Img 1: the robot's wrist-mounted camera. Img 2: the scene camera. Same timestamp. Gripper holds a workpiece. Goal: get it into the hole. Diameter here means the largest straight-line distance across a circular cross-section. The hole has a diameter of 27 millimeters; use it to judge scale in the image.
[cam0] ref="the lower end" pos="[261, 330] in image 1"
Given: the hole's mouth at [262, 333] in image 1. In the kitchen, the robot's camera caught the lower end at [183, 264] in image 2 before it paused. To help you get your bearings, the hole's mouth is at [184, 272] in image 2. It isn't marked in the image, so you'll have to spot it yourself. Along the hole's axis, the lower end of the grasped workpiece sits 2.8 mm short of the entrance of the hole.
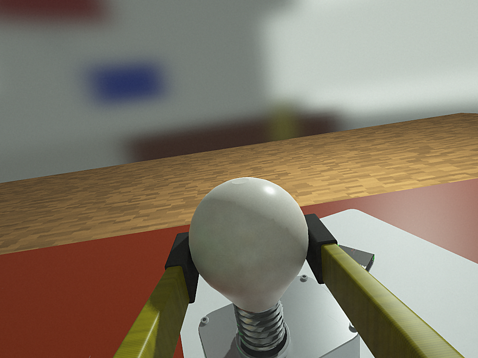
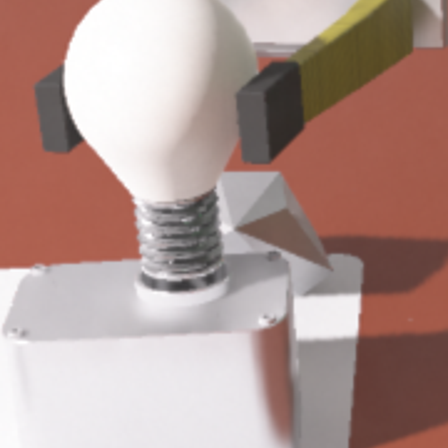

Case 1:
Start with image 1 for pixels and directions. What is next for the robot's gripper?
It's lined up and straight, so guide it straight in.
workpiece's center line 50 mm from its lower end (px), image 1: [250, 251]
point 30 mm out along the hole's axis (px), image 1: [255, 289]
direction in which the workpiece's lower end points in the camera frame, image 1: [0.14, 0.95, 0.28]
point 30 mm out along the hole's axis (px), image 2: [174, 181]
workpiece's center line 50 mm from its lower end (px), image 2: [165, 108]
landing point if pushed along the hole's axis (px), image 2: [184, 272]
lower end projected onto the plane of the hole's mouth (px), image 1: [262, 334]
